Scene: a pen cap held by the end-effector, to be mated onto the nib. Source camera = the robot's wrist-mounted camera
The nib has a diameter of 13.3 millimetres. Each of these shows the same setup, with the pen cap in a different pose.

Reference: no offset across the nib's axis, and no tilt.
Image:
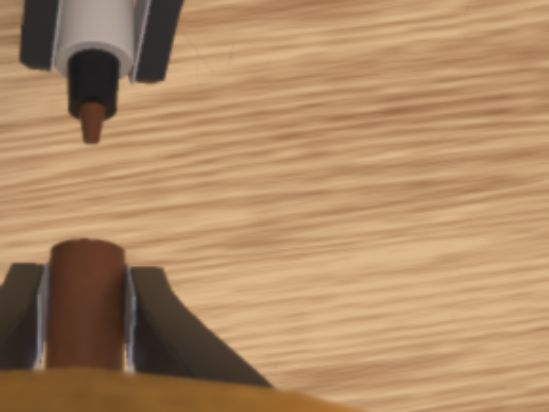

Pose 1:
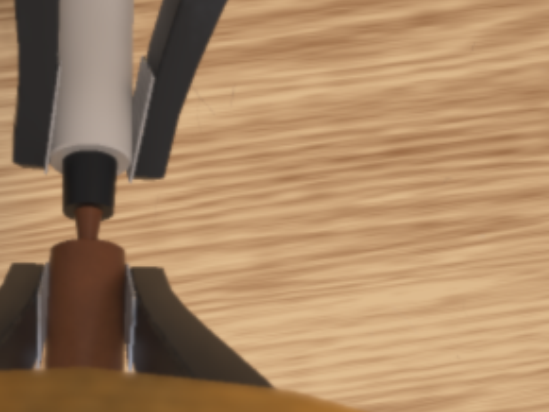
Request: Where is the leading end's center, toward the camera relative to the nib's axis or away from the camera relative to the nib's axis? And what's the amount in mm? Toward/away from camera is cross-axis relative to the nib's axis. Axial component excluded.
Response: 0 mm
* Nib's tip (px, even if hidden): (87, 246)

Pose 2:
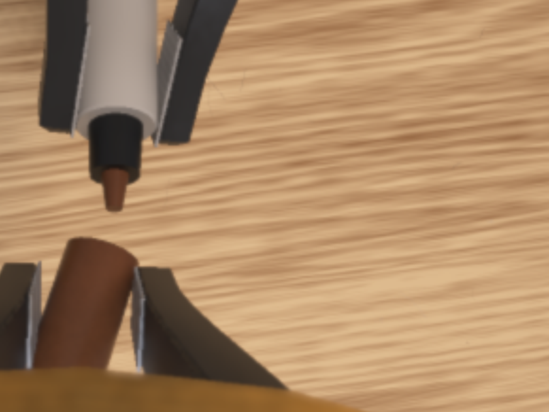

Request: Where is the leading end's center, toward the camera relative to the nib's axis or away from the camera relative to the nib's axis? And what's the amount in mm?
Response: Away, 1 mm
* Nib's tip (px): (114, 209)

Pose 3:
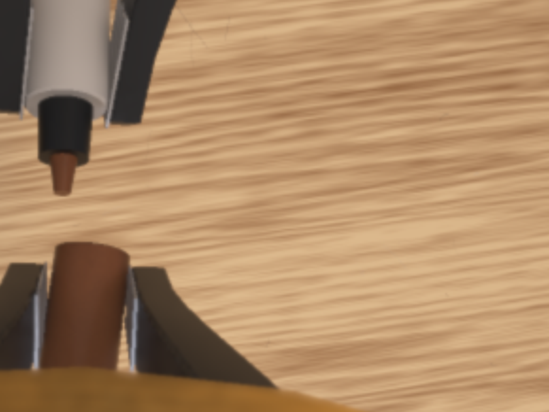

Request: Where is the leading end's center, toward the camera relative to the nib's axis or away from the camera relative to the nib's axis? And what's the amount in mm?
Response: 0 mm
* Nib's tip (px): (62, 193)

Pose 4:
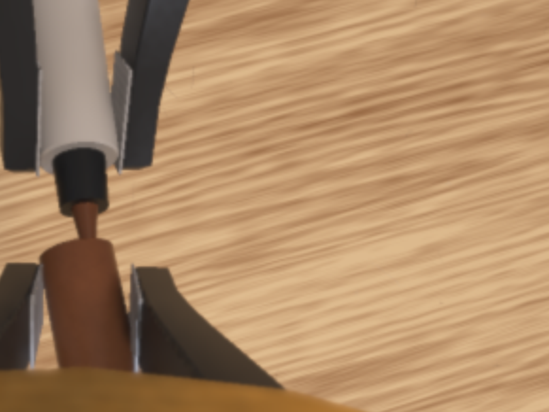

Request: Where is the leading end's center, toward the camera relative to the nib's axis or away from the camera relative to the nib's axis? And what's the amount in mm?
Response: Toward, 4 mm
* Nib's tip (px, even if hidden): (88, 241)

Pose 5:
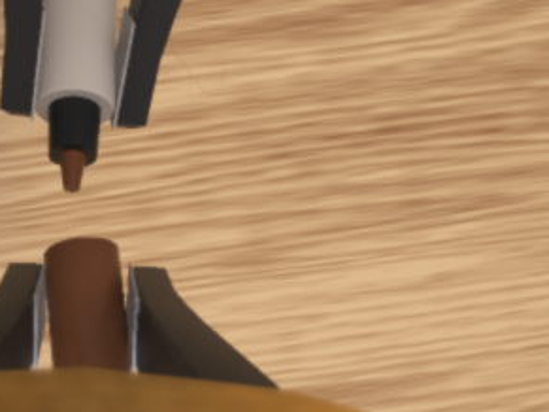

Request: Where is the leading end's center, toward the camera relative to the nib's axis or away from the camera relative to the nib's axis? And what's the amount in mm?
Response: Toward, 2 mm
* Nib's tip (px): (71, 188)

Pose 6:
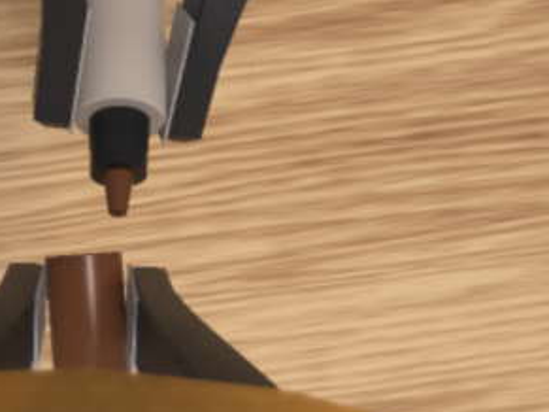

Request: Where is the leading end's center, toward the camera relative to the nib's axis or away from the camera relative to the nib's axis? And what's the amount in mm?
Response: Away, 14 mm
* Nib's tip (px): (117, 213)

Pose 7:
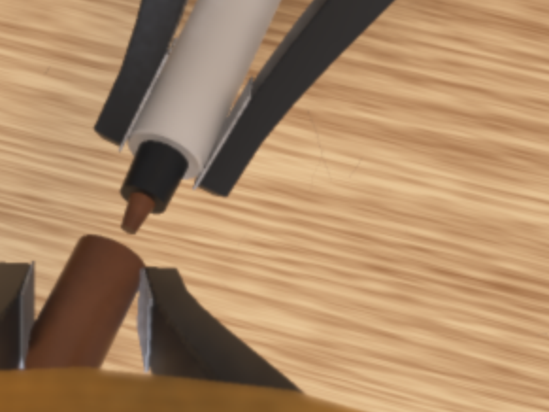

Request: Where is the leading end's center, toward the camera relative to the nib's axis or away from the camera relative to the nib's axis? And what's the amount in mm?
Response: Toward, 2 mm
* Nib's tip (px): (128, 230)
